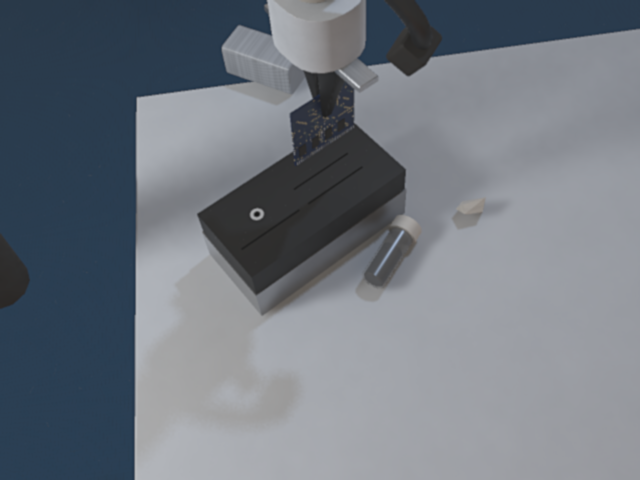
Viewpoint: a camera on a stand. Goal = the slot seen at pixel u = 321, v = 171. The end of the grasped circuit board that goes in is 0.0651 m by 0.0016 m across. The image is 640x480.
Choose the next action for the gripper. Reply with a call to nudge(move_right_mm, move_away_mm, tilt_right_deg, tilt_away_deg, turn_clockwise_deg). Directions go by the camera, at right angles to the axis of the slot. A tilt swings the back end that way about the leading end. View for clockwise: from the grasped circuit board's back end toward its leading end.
nudge(-5.2, 15.9, -1, 2, 0)
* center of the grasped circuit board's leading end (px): (324,146)
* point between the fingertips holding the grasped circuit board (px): (324,112)
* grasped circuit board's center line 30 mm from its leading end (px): (323,124)
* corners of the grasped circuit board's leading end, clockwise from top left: (295,164), (351,127), (353,128), (297,165)
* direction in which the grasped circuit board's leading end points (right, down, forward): [0.03, 0.50, 0.87]
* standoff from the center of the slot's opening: 5.63 cm
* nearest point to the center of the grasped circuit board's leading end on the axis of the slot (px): (317,132)
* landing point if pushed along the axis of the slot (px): (327,184)
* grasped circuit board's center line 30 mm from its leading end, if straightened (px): (323,123)
